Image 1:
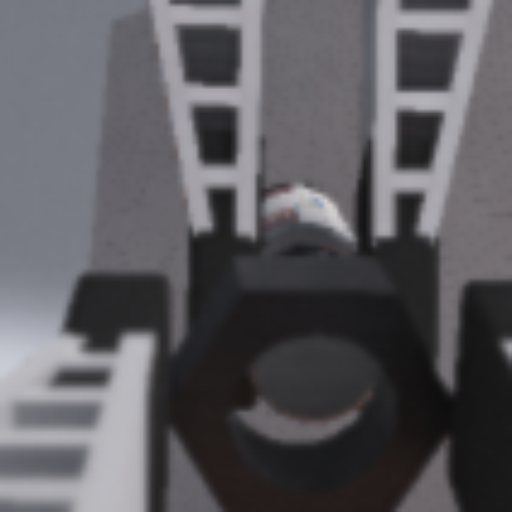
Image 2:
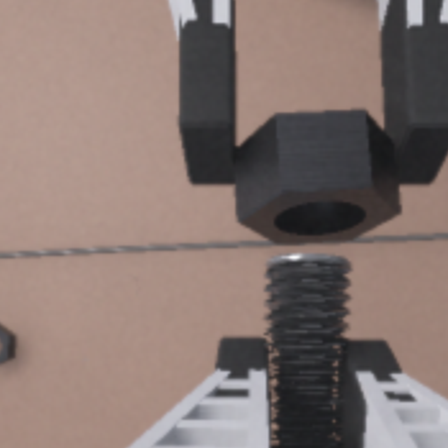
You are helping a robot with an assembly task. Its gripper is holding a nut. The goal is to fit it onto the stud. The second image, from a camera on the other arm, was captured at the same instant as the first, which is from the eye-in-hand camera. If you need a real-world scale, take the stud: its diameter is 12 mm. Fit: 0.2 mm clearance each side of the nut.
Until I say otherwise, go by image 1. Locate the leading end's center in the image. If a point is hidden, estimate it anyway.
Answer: [300, 371]

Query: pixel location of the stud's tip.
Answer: [315, 356]

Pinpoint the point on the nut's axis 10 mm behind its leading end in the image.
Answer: [313, 415]

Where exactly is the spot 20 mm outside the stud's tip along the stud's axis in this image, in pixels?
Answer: [325, 407]

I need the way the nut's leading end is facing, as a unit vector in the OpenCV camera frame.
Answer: [-0.07, -0.34, 0.94]

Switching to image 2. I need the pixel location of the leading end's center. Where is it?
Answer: [319, 219]

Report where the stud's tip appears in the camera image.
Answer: [308, 261]

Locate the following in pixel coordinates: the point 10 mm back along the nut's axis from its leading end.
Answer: [314, 148]

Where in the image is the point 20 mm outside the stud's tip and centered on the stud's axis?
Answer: [310, 111]

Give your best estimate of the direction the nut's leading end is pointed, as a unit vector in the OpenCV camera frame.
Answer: [0.07, 0.99, -0.15]

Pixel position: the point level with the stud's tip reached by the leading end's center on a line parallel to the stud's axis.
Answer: [319, 261]

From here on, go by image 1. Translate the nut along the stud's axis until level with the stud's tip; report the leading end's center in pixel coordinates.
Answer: [298, 359]

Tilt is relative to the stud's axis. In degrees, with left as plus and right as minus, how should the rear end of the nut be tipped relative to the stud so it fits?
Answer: +4°

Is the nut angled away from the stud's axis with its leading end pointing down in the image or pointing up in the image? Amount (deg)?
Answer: up, 8°

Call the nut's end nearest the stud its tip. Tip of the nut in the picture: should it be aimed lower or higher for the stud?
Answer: lower

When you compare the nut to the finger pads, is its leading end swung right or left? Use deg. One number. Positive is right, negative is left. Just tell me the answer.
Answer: -3

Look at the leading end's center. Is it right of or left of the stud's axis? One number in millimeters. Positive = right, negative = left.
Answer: -1.5

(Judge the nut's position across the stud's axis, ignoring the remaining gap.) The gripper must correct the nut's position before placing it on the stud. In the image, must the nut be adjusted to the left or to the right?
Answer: To the right
